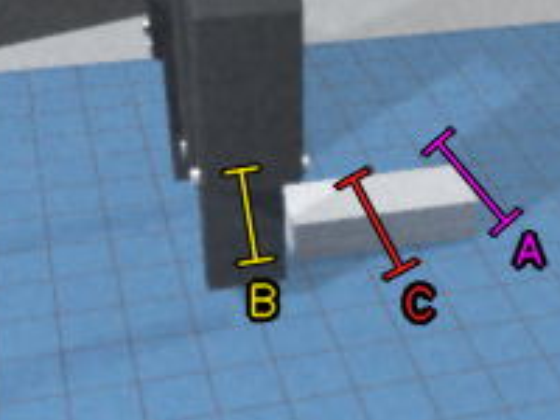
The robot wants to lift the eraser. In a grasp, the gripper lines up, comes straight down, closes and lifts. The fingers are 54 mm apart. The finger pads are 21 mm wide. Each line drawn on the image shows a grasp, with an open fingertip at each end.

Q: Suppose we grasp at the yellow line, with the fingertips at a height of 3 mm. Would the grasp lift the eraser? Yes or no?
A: No
